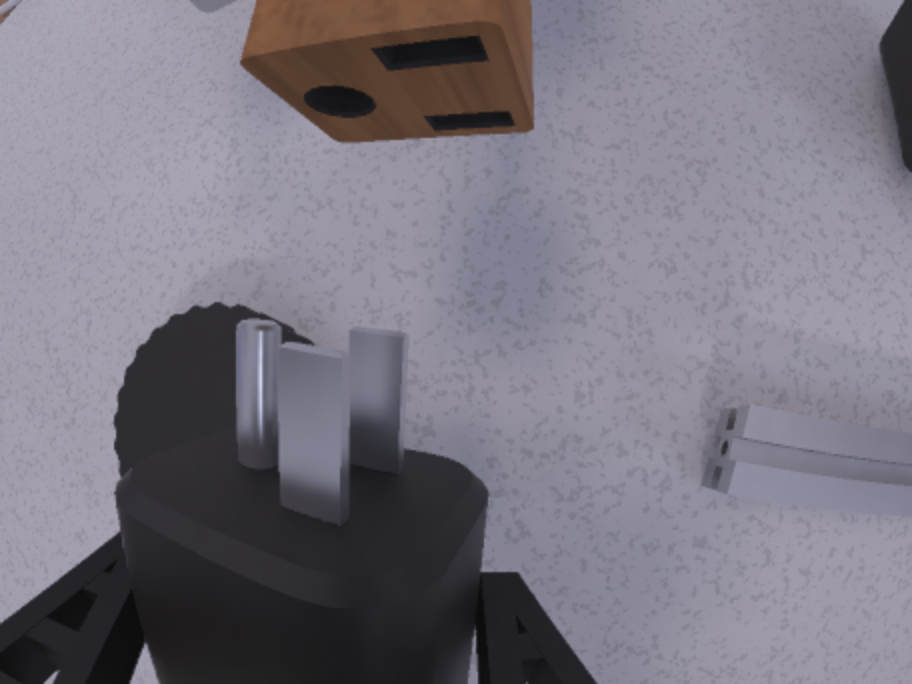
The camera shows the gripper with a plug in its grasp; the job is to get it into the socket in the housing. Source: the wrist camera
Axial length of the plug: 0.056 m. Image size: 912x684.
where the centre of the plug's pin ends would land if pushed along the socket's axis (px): x=327, y=130
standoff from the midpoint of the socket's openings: 21.1 mm
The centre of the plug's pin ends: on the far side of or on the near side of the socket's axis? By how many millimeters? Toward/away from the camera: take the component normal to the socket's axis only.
far side, 10.2 mm
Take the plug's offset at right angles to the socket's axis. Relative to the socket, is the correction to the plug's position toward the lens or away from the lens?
Toward the lens
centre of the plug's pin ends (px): x=305, y=330
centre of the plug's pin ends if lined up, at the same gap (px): x=377, y=337
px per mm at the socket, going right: 11.1
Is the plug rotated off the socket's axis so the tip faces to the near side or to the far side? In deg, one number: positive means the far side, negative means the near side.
-9
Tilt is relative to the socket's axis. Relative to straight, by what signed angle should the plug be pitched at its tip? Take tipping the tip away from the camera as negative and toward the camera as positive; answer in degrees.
-9°
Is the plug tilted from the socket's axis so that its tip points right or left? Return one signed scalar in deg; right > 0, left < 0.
-2
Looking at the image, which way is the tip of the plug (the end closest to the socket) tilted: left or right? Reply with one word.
left
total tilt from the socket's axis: 10°
